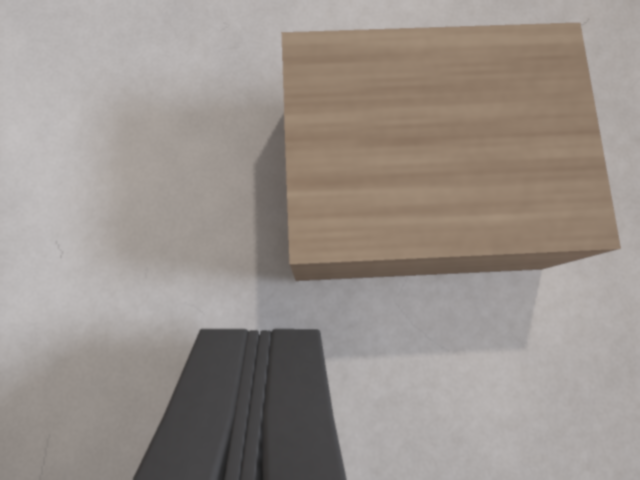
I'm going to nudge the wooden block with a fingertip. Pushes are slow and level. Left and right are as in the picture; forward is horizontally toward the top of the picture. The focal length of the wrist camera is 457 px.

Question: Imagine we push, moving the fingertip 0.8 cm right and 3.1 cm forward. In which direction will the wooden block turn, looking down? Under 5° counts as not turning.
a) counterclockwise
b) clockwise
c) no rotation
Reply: b

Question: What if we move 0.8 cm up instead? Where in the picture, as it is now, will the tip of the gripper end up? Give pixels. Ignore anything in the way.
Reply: (258, 372)

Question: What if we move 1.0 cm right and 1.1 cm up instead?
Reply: (314, 373)

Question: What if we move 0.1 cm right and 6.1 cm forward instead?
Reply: (275, 97)

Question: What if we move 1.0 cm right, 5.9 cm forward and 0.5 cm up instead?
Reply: (312, 93)
